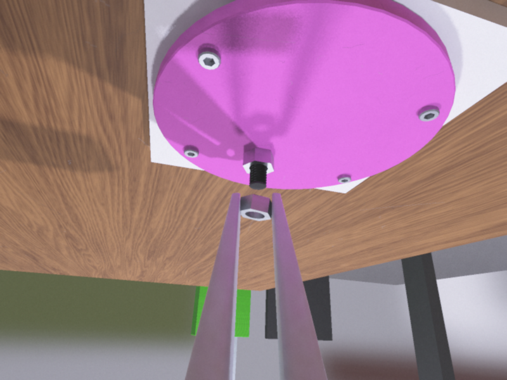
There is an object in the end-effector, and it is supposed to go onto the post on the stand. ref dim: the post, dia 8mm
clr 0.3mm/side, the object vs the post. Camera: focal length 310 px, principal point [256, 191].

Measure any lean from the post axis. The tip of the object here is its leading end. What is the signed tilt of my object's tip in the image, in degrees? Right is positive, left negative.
6.7°

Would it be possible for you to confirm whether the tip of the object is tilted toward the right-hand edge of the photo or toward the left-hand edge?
It is tilted toward the right-hand edge.

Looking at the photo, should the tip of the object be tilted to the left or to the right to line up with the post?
To the left.
